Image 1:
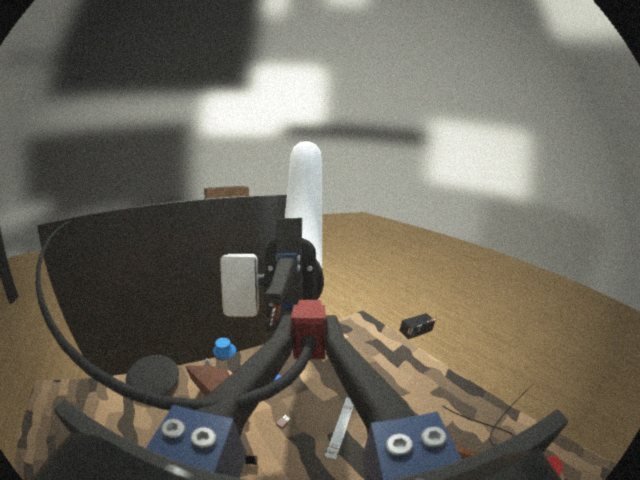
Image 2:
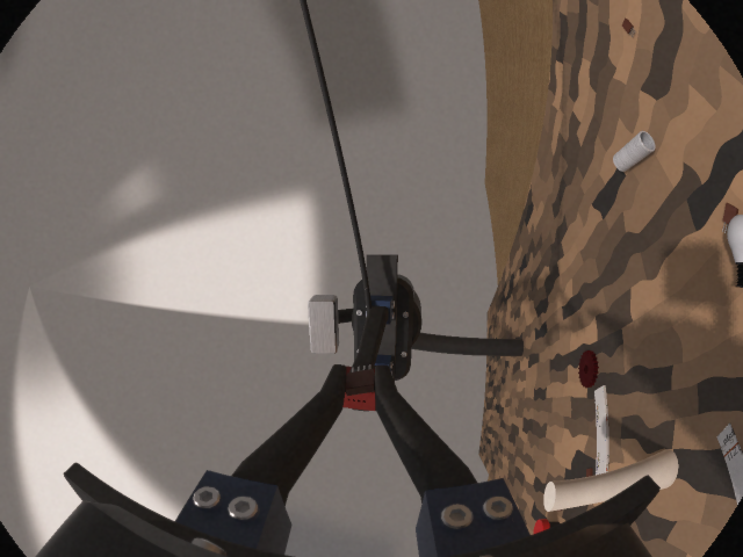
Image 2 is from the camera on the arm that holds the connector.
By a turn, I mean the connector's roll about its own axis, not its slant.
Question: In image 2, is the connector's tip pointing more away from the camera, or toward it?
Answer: Away
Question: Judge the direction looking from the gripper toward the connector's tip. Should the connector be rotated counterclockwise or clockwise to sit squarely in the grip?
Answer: Clockwise
